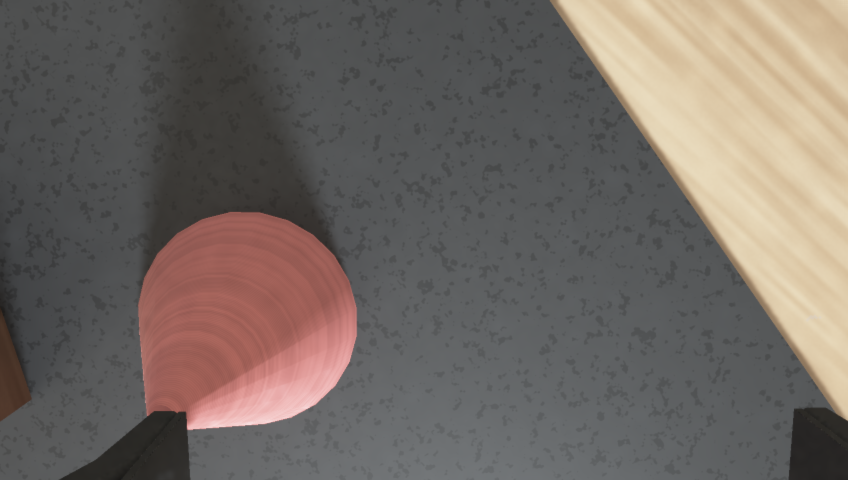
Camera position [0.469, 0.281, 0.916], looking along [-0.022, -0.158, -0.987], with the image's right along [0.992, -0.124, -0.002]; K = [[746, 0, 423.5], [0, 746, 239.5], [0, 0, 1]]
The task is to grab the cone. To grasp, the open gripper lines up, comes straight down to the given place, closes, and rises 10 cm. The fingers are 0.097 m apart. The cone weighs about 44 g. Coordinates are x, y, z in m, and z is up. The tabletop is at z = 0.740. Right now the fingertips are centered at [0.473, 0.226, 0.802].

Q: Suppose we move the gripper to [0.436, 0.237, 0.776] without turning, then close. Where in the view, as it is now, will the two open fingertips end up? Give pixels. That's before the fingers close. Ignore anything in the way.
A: [39, 367] and [536, 364]

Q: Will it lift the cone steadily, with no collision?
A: Yes.

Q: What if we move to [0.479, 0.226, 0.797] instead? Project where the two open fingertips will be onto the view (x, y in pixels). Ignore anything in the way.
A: [237, 443] and [814, 440]
